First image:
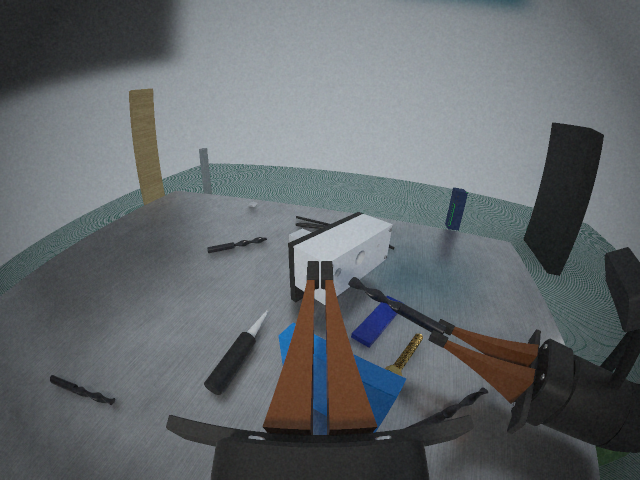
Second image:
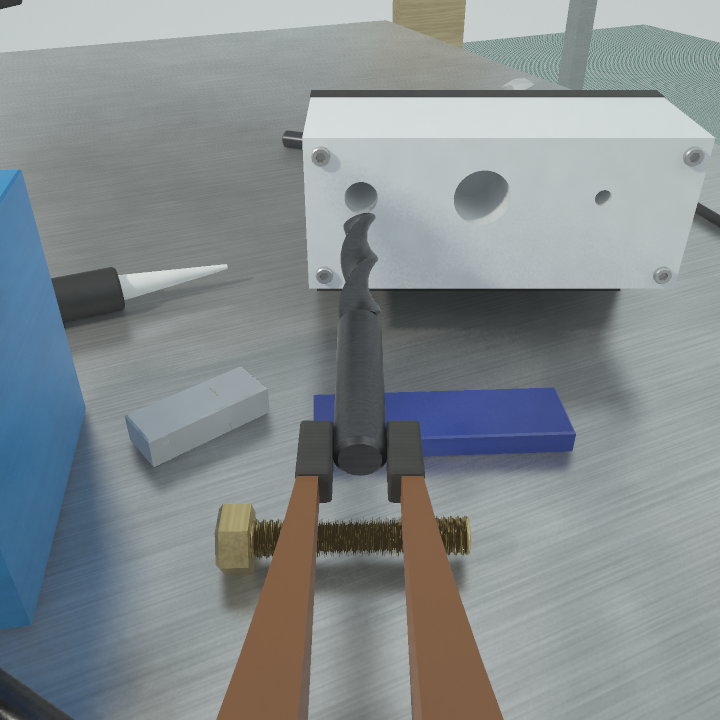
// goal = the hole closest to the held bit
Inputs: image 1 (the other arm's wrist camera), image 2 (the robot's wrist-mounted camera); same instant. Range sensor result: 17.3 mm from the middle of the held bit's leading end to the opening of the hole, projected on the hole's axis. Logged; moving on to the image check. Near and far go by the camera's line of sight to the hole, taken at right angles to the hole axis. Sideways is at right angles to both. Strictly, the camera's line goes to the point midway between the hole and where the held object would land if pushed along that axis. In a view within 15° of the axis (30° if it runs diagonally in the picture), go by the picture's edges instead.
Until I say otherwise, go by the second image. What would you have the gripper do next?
Tilt the held bit's back end 2° closer to the camera, pivoting on its leading end. Shift the held bit 0.6 mm right. Then slide it straight in.
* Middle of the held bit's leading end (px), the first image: [351, 280]
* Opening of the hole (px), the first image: [337, 272]
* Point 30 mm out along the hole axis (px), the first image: [362, 285]
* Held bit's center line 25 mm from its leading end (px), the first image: [372, 292]
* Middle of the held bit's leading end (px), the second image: [359, 221]
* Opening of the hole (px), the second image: [361, 198]
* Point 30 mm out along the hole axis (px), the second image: [361, 238]
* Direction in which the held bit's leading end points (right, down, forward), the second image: [0.00, -0.60, 0.80]
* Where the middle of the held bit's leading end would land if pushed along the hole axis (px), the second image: [359, 199]
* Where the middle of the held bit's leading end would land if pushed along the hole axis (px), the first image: [337, 273]
